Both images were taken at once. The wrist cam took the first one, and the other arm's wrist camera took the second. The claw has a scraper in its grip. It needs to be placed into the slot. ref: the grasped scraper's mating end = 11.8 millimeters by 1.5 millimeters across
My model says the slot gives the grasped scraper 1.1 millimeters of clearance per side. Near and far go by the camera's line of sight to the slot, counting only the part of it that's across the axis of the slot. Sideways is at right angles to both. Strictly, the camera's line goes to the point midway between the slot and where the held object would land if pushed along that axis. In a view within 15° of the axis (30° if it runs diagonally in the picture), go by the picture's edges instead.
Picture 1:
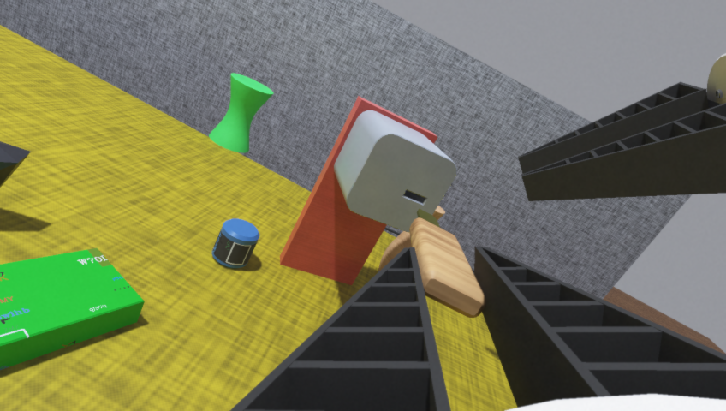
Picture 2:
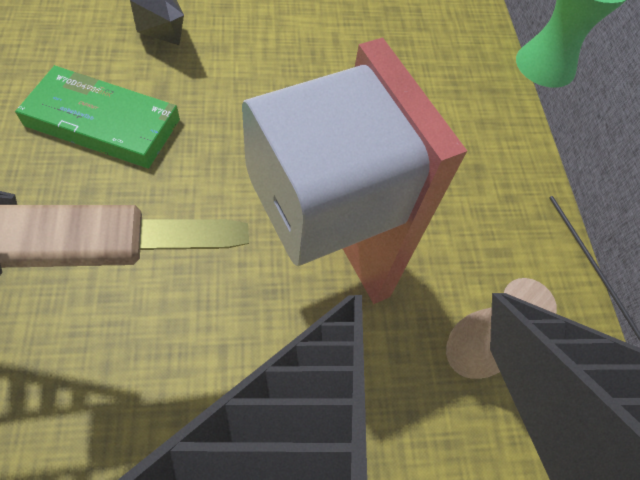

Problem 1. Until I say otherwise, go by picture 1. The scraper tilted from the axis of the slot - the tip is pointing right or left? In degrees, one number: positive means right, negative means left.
4.7
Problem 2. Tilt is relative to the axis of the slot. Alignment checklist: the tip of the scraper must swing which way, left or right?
left
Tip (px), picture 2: (248,233)
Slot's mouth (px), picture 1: (415,197)
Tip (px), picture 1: (425,212)
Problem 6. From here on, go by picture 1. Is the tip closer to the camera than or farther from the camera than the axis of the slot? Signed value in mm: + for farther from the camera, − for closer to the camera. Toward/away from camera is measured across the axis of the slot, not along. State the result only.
3
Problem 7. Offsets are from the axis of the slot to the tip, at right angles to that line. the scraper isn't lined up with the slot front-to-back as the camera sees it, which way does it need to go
forward, toward the camera
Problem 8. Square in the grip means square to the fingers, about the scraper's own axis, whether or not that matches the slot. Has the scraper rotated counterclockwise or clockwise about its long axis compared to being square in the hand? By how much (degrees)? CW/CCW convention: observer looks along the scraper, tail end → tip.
Clockwise, 29.5°
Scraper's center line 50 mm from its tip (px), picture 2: (107,234)
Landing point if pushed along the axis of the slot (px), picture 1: (417,200)
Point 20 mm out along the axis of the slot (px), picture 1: (426,213)
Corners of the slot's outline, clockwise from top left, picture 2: (274,196), (289,225), (289,230), (274,201)
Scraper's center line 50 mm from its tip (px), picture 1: (435,241)
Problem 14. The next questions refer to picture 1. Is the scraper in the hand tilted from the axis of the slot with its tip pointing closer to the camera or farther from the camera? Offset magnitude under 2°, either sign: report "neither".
Farther
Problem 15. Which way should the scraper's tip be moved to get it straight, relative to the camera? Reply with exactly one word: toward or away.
toward
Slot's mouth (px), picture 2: (281,213)
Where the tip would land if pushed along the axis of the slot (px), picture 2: (284,220)
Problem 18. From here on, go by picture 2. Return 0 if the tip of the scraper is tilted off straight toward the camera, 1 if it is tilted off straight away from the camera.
0
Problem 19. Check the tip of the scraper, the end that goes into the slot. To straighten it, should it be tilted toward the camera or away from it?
Away from it
